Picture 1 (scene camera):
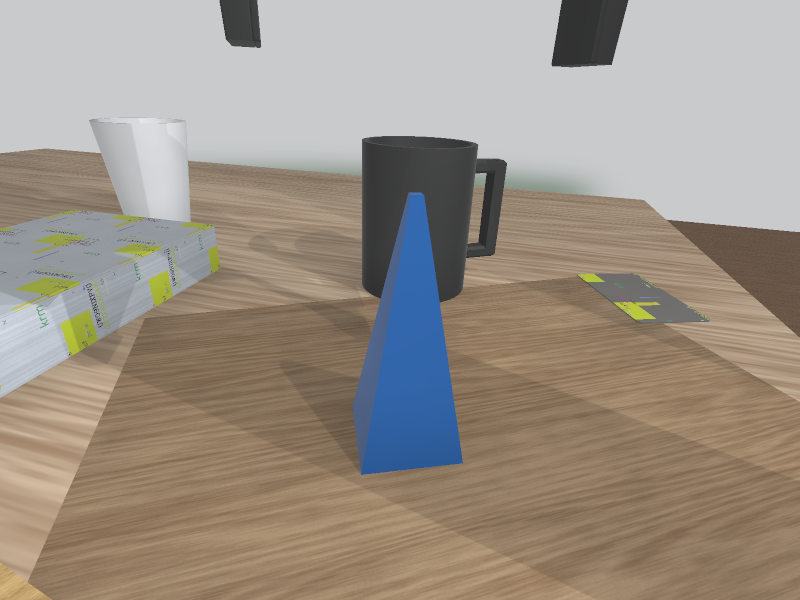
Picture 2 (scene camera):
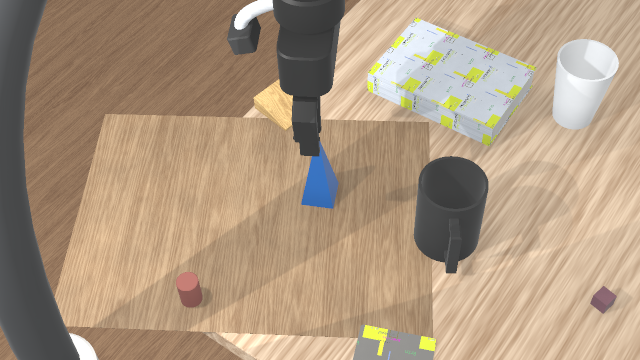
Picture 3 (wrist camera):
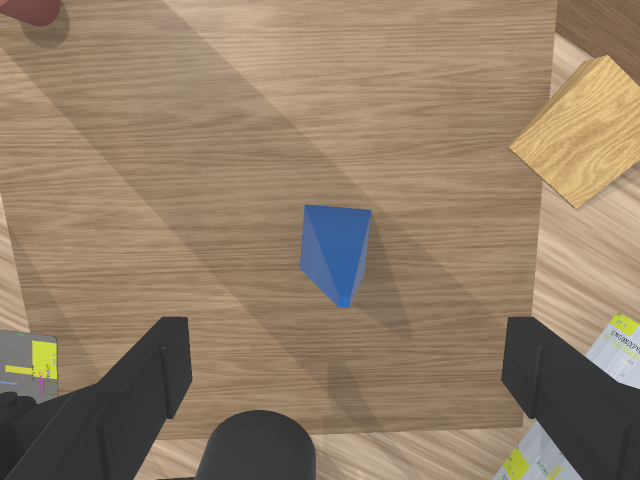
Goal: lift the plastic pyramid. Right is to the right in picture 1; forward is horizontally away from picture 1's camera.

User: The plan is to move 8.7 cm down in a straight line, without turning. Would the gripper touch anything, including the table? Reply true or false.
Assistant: false
